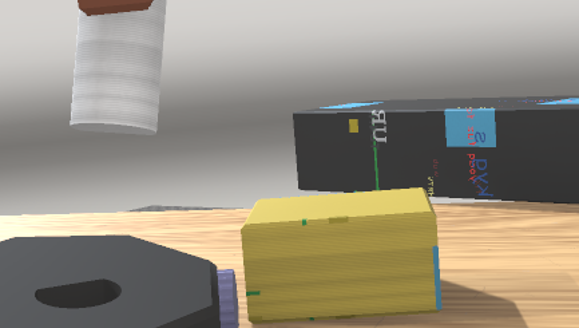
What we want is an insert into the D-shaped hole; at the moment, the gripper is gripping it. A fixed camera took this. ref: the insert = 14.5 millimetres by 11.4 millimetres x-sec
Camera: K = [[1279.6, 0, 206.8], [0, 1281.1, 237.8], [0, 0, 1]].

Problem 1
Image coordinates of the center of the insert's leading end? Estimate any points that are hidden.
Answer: (113, 129)
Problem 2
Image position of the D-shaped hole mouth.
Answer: (78, 292)
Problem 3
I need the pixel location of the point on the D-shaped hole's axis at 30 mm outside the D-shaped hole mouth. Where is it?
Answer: (69, 123)
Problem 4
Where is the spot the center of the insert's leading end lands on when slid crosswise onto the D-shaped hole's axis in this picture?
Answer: (70, 133)
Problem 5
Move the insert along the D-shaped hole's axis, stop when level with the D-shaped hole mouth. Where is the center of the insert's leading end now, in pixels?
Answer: (119, 286)
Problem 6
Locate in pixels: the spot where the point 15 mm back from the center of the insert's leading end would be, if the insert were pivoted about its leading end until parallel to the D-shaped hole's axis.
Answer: (110, 40)
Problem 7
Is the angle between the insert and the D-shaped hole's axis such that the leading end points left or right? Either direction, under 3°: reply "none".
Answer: left
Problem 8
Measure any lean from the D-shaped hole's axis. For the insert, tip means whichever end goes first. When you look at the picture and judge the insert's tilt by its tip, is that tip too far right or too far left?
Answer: The tip is too far left.
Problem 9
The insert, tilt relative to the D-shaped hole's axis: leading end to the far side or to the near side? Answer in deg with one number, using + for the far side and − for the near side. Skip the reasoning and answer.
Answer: -21
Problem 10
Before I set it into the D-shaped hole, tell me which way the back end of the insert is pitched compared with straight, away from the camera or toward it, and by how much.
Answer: Away from the camera by 21°
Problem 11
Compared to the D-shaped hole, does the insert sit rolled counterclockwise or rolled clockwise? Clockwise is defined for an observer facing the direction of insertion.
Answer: clockwise
